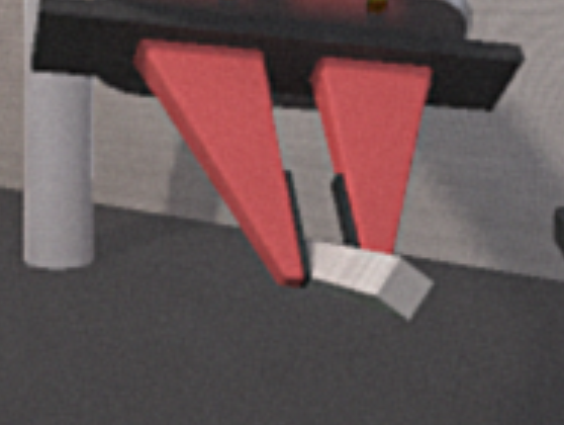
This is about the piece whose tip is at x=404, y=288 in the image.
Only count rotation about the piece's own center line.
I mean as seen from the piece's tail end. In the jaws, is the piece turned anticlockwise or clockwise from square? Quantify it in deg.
32° anticlockwise
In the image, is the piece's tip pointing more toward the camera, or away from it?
Toward
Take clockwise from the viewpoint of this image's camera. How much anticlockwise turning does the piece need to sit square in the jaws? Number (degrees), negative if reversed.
+32
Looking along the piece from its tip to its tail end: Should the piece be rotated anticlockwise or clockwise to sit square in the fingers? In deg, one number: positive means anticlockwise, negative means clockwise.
+32
